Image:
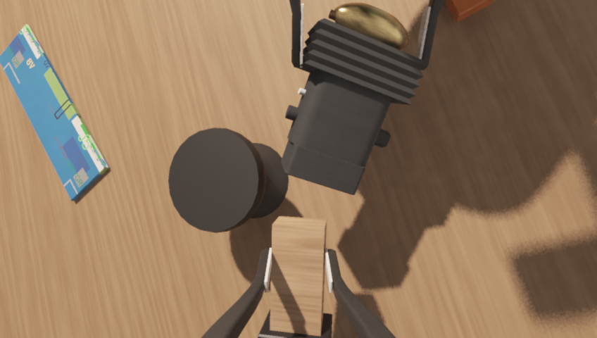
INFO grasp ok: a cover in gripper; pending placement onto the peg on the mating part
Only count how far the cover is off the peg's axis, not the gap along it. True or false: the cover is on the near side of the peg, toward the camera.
False
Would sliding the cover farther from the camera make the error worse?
Yes
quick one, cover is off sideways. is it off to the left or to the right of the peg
to the right
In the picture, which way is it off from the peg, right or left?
right
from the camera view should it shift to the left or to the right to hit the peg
to the left
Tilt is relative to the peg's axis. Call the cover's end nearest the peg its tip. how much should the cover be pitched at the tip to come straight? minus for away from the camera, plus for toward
+4.4°
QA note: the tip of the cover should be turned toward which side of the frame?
Right
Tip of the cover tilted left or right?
Left
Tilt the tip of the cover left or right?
Right
